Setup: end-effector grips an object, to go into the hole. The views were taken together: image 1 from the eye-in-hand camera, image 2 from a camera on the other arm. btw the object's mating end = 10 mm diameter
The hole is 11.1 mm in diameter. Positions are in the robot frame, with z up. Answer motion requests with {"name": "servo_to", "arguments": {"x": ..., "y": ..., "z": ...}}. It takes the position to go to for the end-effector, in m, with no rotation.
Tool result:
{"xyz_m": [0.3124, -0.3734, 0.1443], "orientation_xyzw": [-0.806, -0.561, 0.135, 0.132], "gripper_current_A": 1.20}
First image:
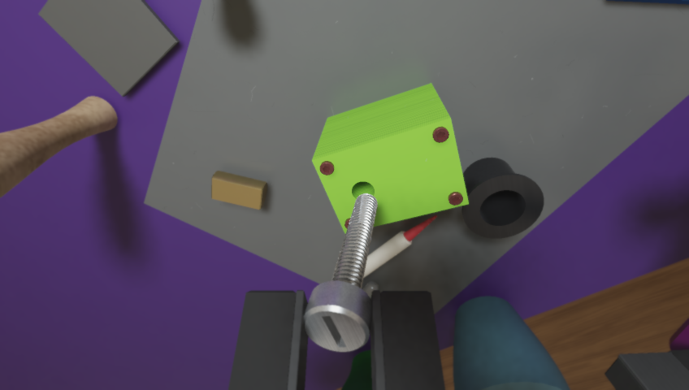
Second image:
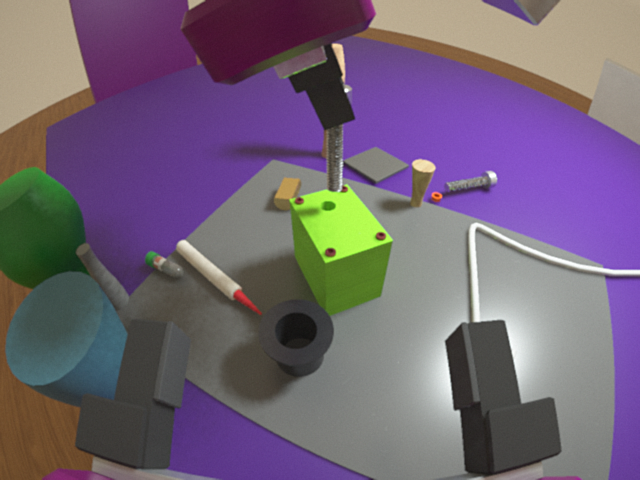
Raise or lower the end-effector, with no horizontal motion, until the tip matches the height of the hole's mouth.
{"name": "servo_to", "arguments": {"x": 0.3124, "y": -0.3734, "z": 0.1290}}

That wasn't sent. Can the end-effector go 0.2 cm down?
{"name": "servo_to", "arguments": {"x": 0.3124, "y": -0.3734, "z": 0.1423}}
